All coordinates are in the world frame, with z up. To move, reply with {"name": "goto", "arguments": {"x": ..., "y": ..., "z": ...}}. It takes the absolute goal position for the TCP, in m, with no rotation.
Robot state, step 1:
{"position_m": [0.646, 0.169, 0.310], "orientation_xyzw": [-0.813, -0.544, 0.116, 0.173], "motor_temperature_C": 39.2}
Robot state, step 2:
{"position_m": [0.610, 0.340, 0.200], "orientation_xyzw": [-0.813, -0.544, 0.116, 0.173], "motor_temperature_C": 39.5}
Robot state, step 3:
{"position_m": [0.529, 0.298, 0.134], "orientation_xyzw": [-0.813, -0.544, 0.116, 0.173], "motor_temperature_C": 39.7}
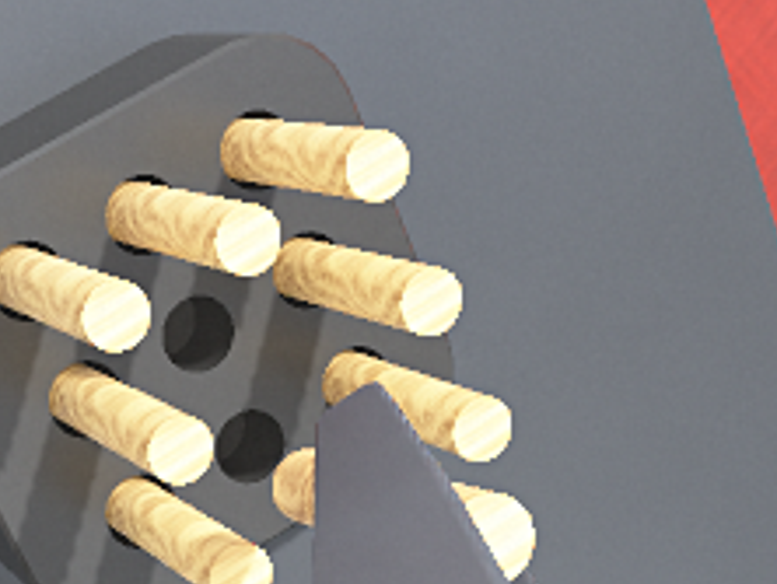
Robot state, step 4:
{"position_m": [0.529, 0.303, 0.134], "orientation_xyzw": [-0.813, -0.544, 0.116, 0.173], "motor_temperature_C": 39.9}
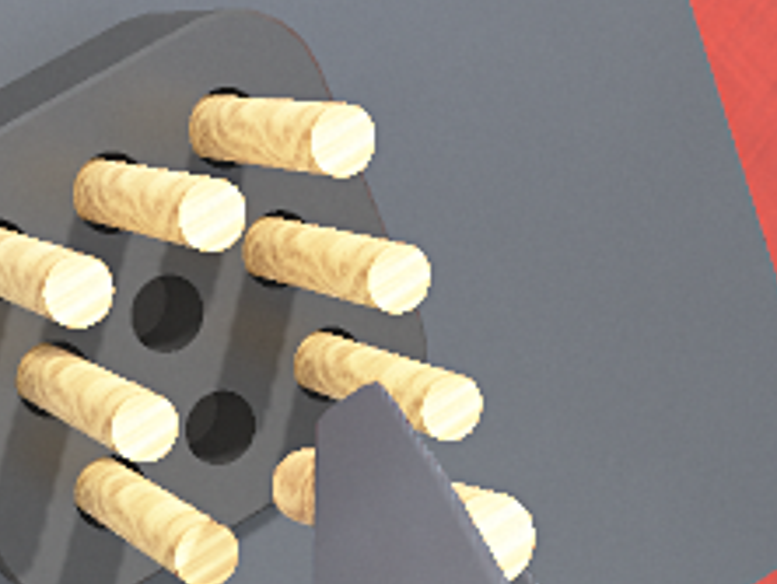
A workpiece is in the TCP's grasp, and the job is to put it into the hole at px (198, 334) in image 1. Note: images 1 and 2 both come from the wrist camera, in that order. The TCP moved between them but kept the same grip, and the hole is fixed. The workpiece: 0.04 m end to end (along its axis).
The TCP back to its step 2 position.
{"name": "goto", "arguments": {"x": 0.610, "y": 0.340, "z": 0.200}}
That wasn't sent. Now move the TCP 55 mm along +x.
{"name": "goto", "arguments": {"x": 0.584, "y": 0.303, "z": 0.134}}
